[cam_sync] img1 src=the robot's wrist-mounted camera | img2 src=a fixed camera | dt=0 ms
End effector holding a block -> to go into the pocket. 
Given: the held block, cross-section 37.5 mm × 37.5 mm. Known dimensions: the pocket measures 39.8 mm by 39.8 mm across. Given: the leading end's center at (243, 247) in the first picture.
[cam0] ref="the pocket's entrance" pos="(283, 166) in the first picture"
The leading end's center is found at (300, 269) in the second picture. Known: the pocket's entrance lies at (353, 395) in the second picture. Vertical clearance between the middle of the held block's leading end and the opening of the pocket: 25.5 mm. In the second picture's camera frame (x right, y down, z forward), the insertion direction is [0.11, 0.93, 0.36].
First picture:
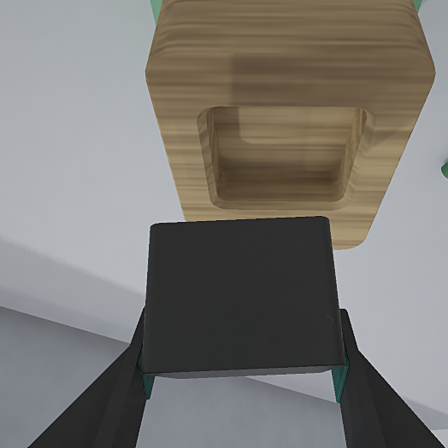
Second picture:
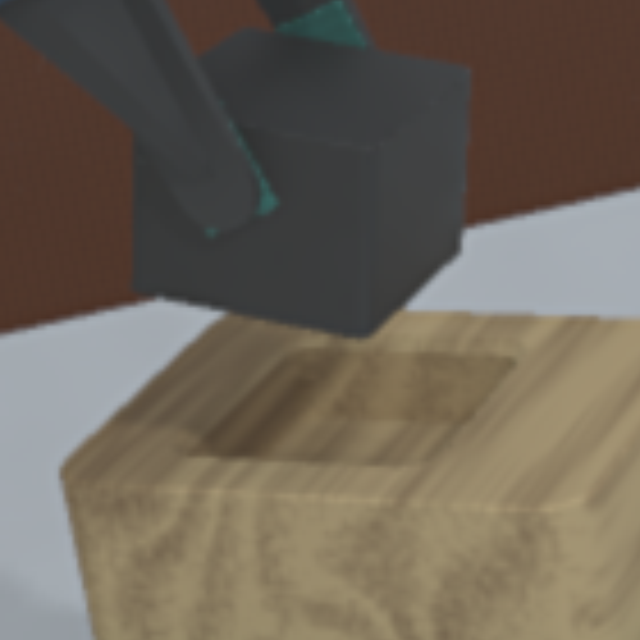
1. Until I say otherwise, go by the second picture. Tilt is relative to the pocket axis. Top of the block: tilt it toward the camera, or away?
Away
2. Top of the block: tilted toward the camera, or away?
Toward
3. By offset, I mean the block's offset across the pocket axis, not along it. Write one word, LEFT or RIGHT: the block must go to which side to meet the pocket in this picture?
RIGHT
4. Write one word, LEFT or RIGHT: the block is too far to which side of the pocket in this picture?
LEFT
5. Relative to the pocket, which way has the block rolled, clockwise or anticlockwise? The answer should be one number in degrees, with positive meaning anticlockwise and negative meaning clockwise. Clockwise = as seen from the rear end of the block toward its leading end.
1
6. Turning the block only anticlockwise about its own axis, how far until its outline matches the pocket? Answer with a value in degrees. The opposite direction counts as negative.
-1
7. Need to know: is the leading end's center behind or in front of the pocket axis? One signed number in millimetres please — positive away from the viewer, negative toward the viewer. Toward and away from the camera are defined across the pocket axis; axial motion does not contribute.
-9.1
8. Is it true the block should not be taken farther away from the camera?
No
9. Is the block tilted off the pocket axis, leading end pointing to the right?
no
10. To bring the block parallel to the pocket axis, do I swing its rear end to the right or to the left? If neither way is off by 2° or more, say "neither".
left
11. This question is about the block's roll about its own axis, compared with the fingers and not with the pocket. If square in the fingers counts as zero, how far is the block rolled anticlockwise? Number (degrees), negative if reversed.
2
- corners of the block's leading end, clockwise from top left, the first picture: (147, 222), (330, 214), (311, 265), (181, 271)
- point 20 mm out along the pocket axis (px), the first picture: (284, 228)
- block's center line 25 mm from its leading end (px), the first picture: (246, 354)
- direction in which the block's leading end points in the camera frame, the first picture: [-0.04, -0.92, 0.38]
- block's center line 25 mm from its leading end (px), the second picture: (305, 110)
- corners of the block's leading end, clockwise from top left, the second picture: (124, 292), (239, 203), (467, 248), (367, 342)
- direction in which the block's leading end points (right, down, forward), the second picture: [-0.08, 0.93, 0.36]
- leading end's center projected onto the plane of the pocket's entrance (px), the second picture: (327, 426)
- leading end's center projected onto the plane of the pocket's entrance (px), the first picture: (246, 167)
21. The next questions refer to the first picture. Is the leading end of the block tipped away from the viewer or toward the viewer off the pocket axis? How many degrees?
toward, 10°
